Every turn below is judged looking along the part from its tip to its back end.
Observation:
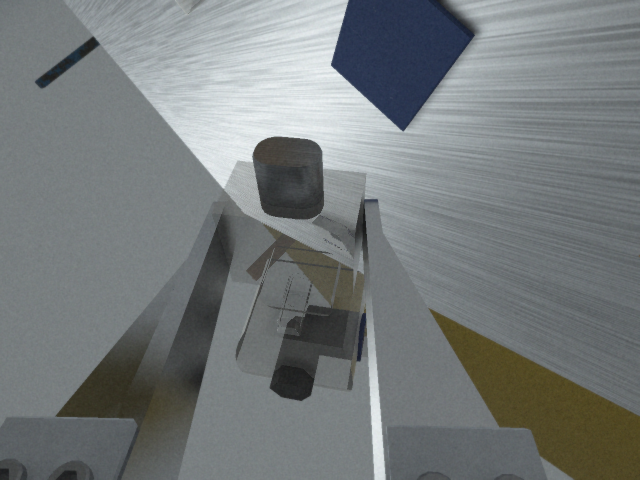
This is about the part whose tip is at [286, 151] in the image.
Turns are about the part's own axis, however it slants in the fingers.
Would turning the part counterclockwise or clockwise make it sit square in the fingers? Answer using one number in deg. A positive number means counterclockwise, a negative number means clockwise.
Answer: 9
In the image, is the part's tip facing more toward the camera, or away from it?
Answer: Toward
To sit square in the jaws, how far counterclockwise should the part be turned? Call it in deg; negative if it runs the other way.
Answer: 9
